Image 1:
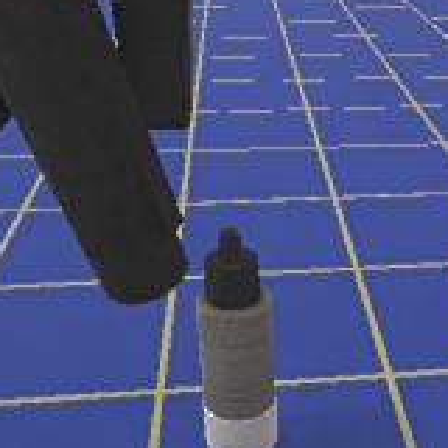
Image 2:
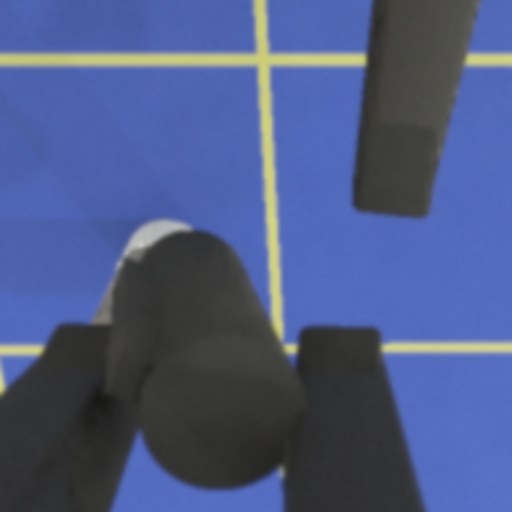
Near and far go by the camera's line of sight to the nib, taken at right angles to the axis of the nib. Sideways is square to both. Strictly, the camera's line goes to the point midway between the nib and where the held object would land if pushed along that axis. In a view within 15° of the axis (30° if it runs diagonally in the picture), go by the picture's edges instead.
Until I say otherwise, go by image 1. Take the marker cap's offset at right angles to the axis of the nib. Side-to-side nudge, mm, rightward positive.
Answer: 13.3 mm
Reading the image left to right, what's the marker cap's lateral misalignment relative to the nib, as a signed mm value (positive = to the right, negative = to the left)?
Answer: -13.3 mm
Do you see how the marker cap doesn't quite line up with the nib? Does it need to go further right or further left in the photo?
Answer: It needs to go further right.
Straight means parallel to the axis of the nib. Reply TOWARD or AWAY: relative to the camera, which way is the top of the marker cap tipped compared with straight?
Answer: TOWARD
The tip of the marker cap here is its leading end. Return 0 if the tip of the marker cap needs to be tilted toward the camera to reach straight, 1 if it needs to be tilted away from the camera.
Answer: 0
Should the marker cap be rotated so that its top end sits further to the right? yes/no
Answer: yes
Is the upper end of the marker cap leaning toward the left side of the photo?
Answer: Yes
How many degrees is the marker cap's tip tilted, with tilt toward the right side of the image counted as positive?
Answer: 13°
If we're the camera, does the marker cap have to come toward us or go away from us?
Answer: away from us
